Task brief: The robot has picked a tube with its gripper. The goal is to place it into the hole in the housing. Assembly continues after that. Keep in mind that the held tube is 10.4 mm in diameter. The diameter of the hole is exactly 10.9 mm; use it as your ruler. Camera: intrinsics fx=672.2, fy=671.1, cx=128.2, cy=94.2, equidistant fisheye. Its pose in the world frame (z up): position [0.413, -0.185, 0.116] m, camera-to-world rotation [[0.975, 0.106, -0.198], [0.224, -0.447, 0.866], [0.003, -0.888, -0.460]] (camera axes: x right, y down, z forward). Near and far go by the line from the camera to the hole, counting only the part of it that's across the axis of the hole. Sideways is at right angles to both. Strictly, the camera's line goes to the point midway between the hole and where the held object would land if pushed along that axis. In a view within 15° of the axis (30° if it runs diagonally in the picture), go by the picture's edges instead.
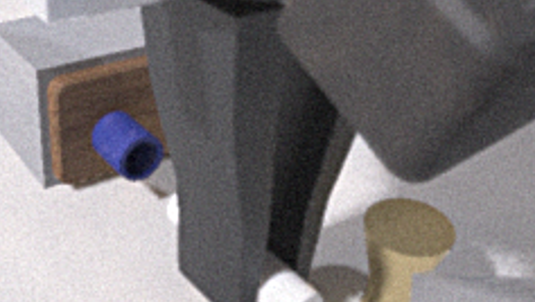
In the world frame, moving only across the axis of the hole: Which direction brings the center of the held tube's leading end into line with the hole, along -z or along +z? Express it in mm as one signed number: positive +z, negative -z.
+1.5

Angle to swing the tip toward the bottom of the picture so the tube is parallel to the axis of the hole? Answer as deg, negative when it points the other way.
0

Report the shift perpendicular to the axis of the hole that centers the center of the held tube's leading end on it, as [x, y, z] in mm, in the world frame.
[0.3, 0.3, 1.5]

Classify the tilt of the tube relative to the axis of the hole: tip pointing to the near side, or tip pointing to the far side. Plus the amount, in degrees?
0°

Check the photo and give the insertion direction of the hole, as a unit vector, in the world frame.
[-0.68, 0.73, 0.00]
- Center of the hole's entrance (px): [141, 159]
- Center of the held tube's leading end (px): [184, 205]
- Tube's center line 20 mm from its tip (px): [232, 249]
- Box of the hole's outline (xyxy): [124, 141, 158, 176]
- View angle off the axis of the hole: 44°
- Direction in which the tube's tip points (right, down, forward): [-0.50, -0.40, 0.77]

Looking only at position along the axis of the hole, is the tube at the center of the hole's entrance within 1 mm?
No
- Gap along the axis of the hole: 21.7 mm
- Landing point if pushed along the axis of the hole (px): [140, 164]
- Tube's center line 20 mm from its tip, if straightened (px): [232, 249]
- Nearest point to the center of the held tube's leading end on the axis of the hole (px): [186, 200]
